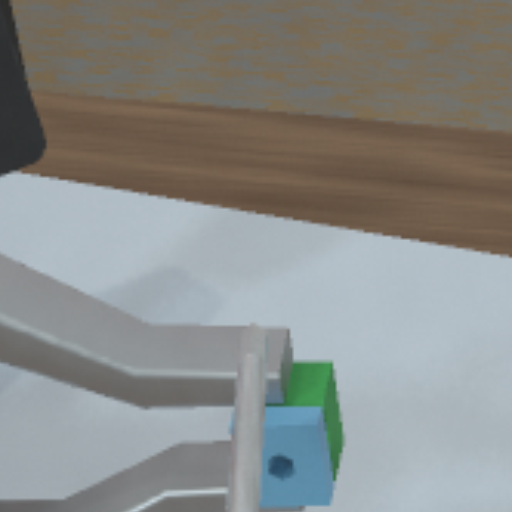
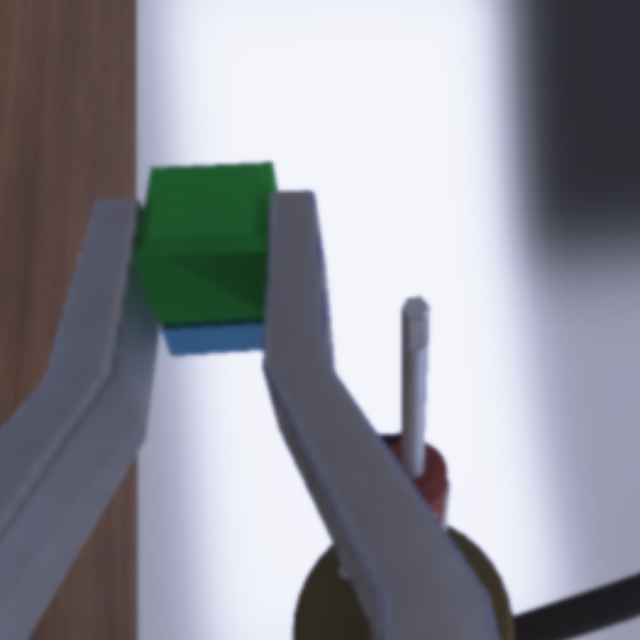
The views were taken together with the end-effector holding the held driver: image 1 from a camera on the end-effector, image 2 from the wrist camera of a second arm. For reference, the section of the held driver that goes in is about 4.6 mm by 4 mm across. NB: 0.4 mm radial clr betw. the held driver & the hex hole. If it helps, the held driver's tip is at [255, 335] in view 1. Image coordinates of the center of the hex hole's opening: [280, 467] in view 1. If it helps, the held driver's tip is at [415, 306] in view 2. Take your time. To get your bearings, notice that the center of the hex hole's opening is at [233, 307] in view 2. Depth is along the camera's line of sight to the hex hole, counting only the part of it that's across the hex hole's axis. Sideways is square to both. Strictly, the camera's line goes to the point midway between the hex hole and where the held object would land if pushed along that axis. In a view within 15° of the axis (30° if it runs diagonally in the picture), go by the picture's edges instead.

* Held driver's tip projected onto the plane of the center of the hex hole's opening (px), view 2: [414, 293]
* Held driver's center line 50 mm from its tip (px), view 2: [413, 435]
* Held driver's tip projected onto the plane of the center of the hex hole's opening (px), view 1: [258, 325]
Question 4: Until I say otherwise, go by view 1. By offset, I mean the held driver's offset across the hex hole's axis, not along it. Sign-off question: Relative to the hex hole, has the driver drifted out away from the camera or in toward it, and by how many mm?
In toward the camera, 24.6 mm
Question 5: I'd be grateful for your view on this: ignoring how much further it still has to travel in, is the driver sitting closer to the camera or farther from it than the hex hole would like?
closer
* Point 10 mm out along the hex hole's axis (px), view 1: [272, 499]
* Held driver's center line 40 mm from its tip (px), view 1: [244, 476]
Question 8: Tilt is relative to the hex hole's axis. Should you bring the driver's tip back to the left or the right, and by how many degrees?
The right, 7°
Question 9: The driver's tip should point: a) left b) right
b
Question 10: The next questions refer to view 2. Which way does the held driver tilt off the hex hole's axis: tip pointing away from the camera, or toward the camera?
Toward
